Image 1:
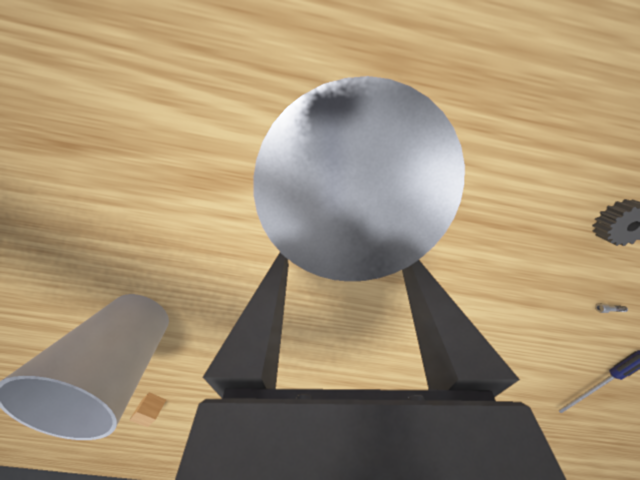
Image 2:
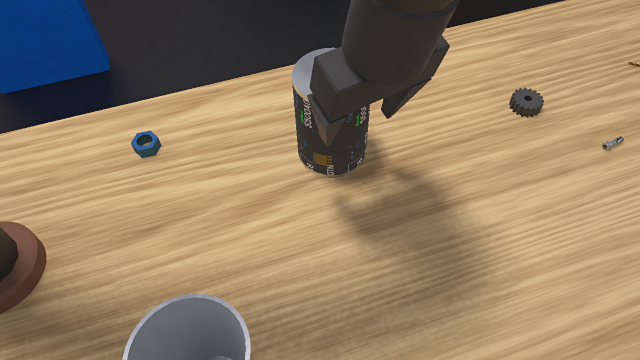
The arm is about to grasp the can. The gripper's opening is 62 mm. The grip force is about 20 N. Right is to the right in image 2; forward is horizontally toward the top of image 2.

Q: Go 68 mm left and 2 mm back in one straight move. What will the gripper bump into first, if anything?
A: The can
